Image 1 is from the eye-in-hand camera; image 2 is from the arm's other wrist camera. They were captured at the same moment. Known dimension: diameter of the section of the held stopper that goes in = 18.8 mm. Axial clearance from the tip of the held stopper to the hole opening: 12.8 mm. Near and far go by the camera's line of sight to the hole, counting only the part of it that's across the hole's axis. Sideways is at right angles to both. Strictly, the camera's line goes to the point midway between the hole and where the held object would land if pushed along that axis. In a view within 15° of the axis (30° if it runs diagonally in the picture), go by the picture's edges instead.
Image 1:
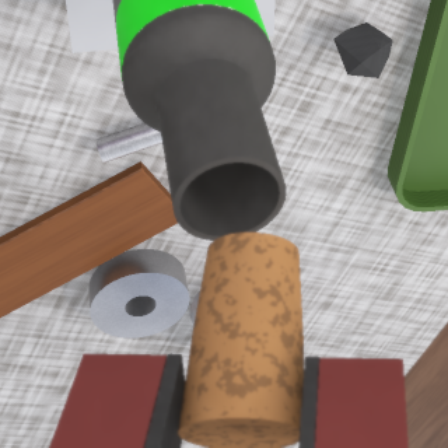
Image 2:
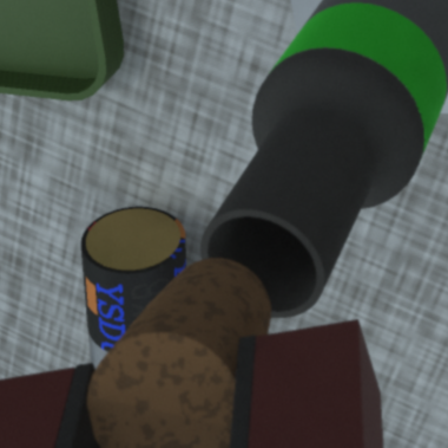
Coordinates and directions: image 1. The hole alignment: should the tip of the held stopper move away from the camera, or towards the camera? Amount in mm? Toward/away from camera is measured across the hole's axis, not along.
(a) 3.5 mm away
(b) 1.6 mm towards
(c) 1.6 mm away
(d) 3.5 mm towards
b

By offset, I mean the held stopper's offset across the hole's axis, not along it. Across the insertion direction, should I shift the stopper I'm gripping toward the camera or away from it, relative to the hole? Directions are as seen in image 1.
I should shift it toward the camera.

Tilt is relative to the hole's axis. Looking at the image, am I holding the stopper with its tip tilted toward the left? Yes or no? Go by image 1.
No

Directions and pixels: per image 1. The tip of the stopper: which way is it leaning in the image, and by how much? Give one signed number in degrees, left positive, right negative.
-16°

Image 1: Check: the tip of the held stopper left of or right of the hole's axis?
right

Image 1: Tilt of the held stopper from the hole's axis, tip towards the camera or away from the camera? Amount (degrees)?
towards, 16°

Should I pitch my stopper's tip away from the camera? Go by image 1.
Yes.
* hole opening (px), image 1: [230, 200]
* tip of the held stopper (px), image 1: [253, 252]
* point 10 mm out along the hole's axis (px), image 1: [239, 238]
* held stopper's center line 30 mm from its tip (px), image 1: [242, 427]
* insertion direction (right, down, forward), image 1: [-0.27, -0.57, 0.77]
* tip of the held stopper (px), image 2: [218, 310]
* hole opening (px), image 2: [261, 265]
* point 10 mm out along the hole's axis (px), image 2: [238, 305]
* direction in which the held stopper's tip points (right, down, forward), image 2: [0.13, -0.10, 0.99]
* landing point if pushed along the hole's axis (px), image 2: [248, 258]
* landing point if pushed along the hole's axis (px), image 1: [241, 203]
